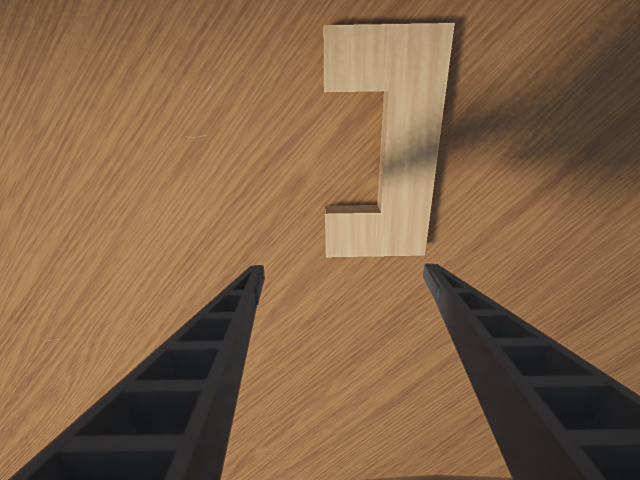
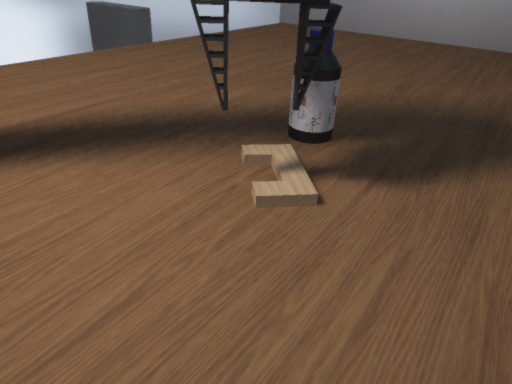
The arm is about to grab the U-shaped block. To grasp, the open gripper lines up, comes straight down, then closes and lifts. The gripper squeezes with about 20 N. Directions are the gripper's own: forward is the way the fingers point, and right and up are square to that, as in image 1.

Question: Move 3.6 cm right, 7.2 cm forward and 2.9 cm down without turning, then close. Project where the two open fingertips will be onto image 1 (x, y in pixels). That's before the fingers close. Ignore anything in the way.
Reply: (346, 251) and (443, 250)

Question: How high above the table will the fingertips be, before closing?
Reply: 0.9 cm

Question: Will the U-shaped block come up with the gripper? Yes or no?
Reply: No

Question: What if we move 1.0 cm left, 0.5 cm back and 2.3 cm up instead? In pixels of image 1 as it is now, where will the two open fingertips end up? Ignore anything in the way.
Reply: (225, 216) and (404, 215)

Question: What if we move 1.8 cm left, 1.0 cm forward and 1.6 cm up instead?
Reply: (216, 219) and (373, 218)
